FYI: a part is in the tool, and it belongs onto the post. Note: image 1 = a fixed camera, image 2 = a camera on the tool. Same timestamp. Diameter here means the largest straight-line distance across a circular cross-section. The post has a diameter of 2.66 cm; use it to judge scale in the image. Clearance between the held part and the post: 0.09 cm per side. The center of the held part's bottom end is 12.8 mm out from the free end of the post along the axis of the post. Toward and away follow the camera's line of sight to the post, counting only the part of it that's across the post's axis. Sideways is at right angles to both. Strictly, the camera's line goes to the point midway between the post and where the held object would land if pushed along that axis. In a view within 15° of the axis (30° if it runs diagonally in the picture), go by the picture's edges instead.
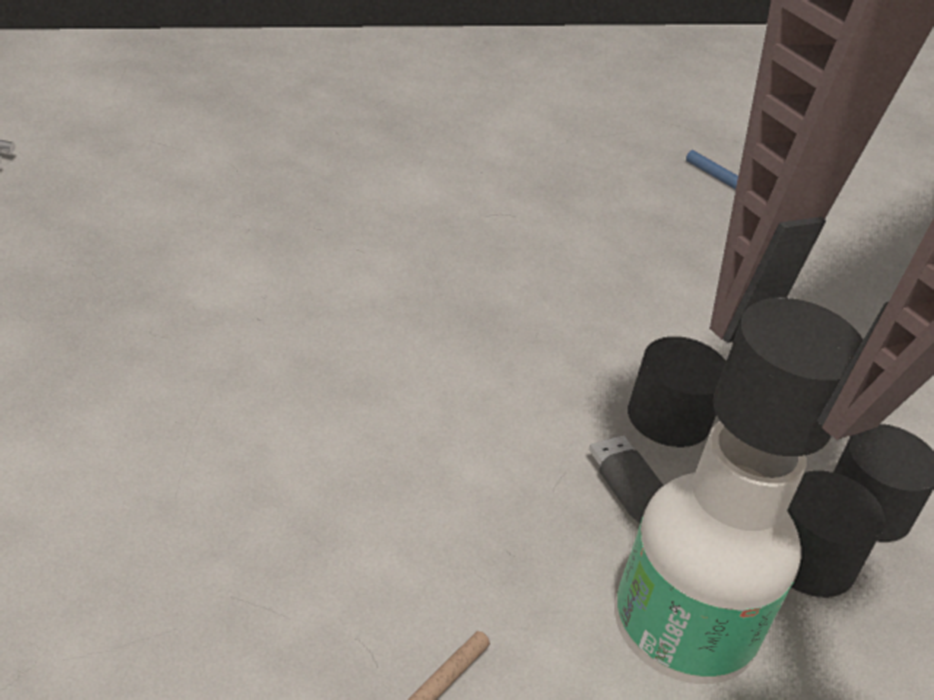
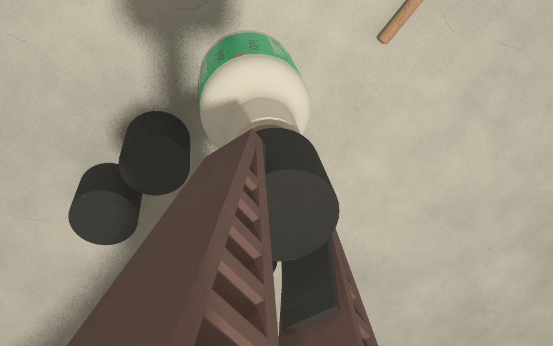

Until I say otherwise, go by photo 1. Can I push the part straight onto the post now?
Yes. It's lined up and straight, so push it straight on.
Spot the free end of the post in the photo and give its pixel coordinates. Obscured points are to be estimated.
[758, 448]
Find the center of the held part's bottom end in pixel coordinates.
[772, 414]
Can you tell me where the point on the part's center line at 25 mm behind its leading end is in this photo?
[802, 341]
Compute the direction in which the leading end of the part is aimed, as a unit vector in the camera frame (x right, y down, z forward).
[-0.14, 0.76, 0.64]
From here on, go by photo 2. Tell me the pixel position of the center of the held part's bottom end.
[272, 171]
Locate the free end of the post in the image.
[267, 152]
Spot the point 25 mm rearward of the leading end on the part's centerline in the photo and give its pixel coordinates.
[284, 215]
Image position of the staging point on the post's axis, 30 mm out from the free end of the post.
[279, 199]
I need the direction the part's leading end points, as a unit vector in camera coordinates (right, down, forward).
[-0.14, -0.50, 0.86]
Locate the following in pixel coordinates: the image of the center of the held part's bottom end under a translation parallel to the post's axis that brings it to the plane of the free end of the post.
[267, 152]
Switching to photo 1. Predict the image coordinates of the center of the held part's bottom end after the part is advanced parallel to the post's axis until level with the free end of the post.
[758, 448]
